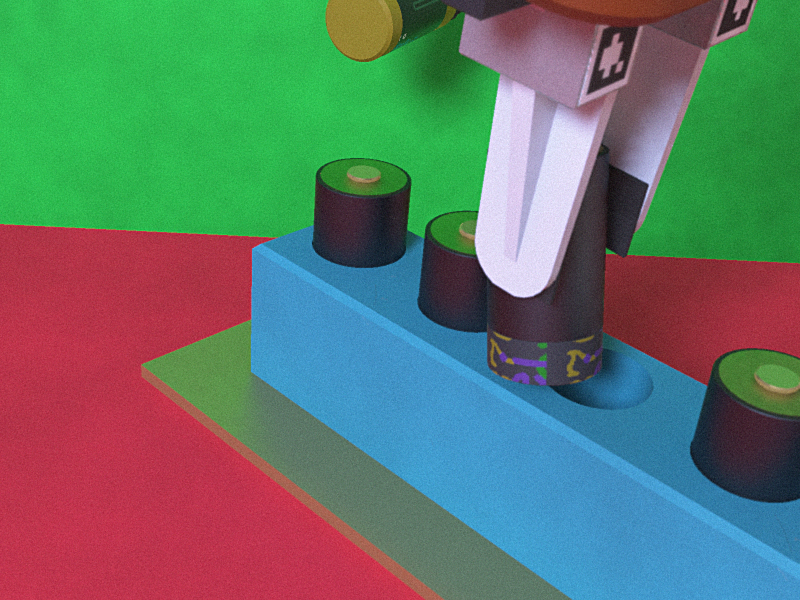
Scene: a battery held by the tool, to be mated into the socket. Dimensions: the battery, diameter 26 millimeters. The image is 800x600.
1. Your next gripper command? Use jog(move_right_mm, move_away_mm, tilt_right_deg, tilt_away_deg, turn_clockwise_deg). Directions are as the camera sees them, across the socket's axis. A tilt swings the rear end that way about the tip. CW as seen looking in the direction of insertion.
jog(12.4, 8.5, 8, -10, 0)
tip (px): [544, 364]
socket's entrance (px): [597, 376]
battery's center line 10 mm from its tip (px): [544, 323]
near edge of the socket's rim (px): [592, 407]
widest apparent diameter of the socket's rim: 113 px
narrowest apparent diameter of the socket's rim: 60 px
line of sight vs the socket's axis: 57°
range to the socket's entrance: 26.5 cm
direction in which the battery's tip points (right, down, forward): [0.03, 0.94, 0.33]
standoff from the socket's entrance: 6.0 mm
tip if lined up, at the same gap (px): [601, 355]
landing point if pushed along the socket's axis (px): [540, 385]
